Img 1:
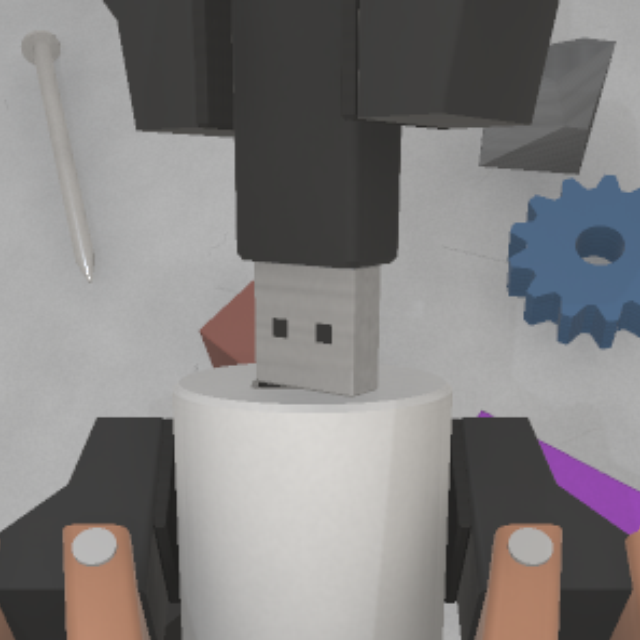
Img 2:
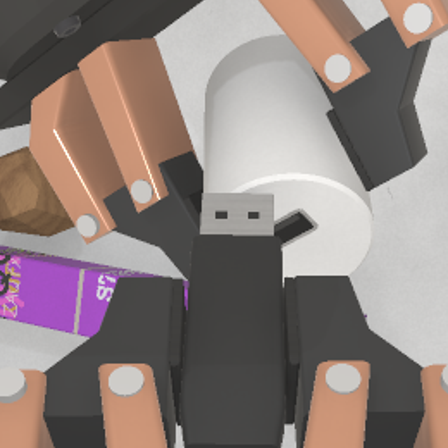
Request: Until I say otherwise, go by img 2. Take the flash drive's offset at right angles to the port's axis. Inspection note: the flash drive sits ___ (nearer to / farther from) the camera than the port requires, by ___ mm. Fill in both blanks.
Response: Nearer to, 9.9 mm

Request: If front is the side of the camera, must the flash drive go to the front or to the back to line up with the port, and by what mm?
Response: To the back, 9.9 mm.

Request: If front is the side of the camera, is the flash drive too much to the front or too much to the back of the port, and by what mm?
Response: Too much to the front, 9.9 mm.

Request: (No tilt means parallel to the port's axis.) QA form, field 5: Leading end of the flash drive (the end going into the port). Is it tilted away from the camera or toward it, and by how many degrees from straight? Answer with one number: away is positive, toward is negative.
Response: 2°

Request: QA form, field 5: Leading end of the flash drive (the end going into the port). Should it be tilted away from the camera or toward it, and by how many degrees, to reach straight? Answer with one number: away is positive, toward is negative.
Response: -2°

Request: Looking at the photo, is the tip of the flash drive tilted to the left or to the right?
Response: To the right.

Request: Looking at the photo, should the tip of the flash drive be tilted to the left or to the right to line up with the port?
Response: To the left.

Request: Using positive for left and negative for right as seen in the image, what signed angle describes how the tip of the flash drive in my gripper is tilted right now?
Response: -2°

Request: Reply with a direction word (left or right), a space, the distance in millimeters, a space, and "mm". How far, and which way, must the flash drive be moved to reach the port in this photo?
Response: right 6.9 mm

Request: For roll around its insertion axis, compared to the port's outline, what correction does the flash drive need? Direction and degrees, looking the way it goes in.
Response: Counterclockwise 37°

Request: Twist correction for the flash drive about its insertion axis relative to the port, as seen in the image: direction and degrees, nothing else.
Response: counterclockwise 37°
